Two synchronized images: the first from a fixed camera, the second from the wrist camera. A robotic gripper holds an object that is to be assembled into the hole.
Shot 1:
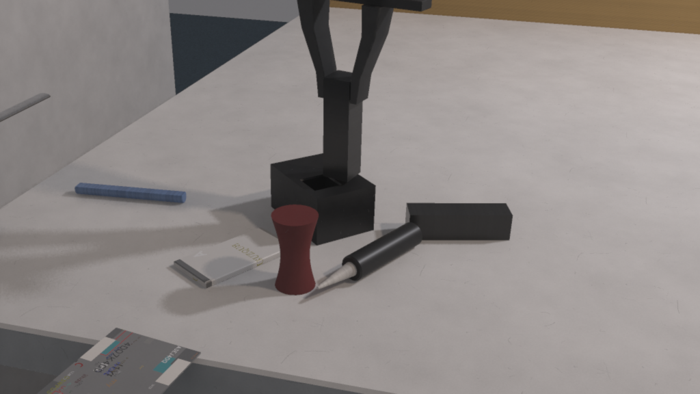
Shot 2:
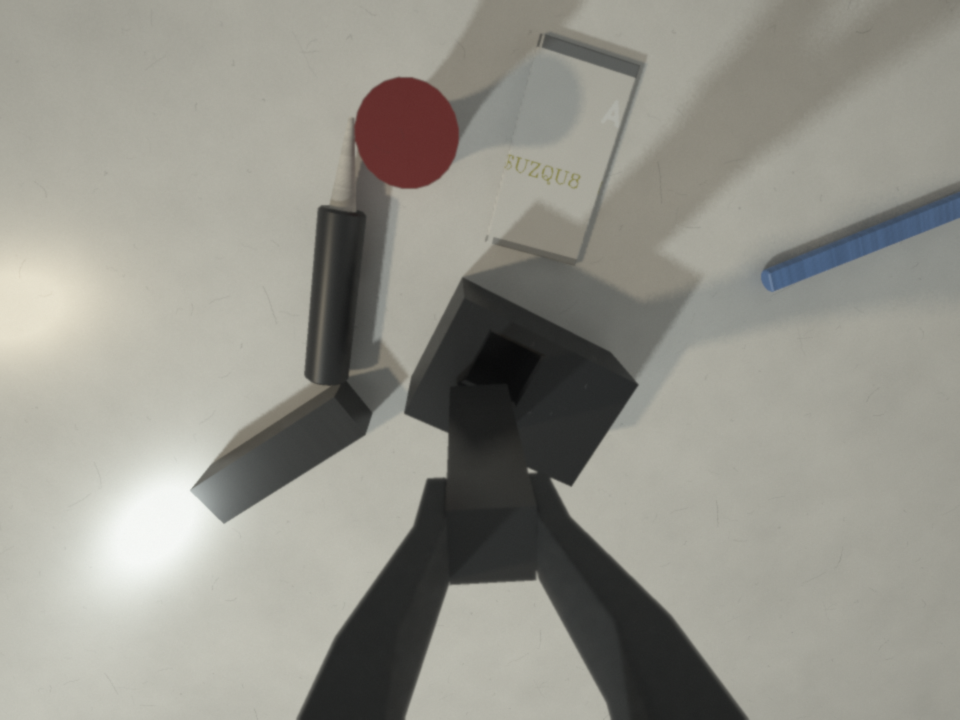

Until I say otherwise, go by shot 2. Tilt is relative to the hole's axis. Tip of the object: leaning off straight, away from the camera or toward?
Away
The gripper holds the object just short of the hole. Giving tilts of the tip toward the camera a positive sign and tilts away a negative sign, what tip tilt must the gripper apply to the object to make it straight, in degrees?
+2°
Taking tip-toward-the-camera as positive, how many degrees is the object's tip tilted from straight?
-2 degrees
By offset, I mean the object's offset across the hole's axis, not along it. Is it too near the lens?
No
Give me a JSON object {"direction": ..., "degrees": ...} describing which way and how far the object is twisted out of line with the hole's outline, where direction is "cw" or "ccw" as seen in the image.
{"direction": "ccw", "degrees": 29}
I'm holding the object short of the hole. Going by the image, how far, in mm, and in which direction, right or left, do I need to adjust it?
10.6 mm, right
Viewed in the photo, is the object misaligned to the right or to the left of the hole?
Left
